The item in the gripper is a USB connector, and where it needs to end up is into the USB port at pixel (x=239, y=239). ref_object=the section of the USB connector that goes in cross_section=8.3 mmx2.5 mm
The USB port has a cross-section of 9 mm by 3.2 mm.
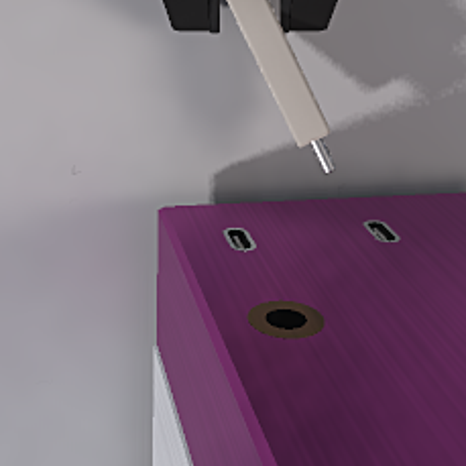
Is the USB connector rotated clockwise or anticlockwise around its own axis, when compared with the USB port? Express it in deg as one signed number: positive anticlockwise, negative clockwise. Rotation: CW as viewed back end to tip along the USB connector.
-14

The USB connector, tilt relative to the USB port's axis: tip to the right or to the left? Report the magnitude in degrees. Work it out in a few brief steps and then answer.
Tip at (329, 168)
30 mm back along its center line: (261, 27)
If it were straight, that would be at (345, 10)
The difference has a component of 82.6 px to the left
At about 5.47 px/mm, that's 82.6 / 5.47 = 15.1 mm
Its back end leans asin(15.1 / 30) = 30° that way, so its tip points to the right
=> right, 30°

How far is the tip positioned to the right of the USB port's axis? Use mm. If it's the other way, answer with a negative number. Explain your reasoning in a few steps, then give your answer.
Tip at (329, 168), USB port at (239, 239)
Gap along the axis ≈ 10.5 mm
Pushed straight in, it lands at (324, 218)
Its miss has a component of 83.5 px to the right
Scale that way ≈ 5.19 px/mm
Offset = 83.5 / 5.19 = 16.1 mm
=> 16.1

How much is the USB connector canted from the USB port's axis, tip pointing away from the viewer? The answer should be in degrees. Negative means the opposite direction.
-10

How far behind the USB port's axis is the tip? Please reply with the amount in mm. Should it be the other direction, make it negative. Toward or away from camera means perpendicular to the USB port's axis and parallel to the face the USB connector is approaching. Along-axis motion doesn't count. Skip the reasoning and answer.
13.2
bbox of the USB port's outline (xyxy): [227, 229, 251, 249]
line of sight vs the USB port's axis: 66°
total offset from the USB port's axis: 20.8 mm
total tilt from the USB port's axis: 32°
